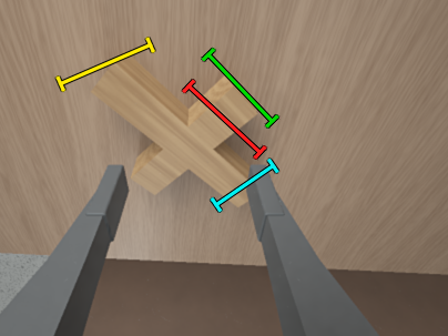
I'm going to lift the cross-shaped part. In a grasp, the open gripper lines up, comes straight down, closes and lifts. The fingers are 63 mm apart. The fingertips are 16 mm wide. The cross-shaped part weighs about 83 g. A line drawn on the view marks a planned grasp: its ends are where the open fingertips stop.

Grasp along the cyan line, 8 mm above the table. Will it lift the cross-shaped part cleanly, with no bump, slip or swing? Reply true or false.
true
